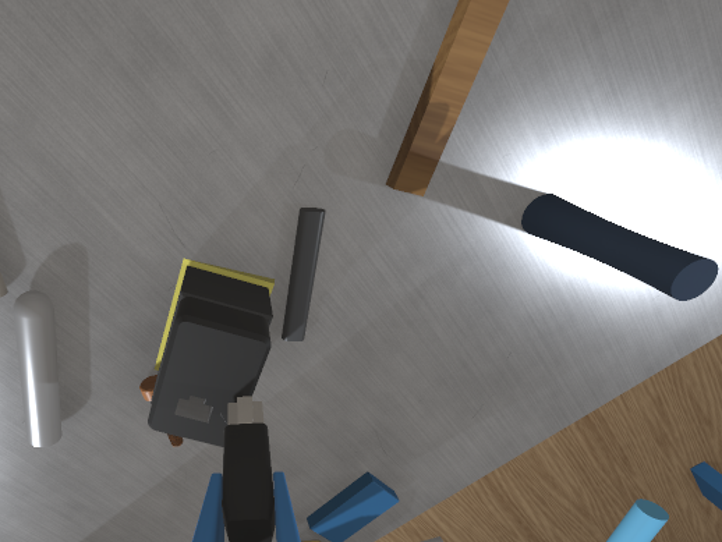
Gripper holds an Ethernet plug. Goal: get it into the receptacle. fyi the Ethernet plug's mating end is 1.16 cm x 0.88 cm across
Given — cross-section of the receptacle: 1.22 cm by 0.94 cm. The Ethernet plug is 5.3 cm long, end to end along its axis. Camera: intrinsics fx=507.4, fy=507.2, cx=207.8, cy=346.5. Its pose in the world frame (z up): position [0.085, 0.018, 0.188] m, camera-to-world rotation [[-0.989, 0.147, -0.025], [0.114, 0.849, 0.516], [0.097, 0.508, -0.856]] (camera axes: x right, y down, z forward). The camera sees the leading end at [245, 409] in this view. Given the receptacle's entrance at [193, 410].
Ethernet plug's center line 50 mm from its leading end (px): [249, 522]
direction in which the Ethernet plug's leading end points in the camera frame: [0.05, -0.47, 0.88]
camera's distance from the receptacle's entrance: 17.9 cm
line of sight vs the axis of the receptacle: 35.8°
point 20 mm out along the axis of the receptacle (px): [189, 448]
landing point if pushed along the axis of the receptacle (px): [245, 407]
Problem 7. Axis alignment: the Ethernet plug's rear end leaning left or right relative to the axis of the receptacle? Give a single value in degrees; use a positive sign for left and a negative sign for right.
+0.2
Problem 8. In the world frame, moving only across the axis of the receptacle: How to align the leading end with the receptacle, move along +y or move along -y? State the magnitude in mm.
0 mm
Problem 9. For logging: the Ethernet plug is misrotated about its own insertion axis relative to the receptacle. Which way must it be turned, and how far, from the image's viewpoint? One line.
clockwise 21.5 degrees
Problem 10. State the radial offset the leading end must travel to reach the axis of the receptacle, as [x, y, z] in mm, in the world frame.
[17.9, 0.0, -2.4]
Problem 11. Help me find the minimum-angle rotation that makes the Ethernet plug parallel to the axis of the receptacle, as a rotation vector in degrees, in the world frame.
[0, 0, 0]
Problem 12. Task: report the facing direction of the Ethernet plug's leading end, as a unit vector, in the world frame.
[-0.14, 0.06, -0.99]
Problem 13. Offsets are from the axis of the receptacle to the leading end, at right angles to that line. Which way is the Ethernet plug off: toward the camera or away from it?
Toward the camera, 2 mm.
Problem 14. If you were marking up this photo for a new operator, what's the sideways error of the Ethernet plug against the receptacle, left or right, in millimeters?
Right, 18 mm
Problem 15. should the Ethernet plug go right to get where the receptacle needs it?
no
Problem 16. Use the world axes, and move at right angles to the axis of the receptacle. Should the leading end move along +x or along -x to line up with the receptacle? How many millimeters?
+x, 18 mm
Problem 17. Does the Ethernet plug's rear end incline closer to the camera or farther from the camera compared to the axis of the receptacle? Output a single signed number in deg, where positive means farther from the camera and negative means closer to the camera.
0.0
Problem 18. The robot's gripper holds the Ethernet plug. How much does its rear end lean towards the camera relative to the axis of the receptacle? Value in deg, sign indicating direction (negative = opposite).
0.0
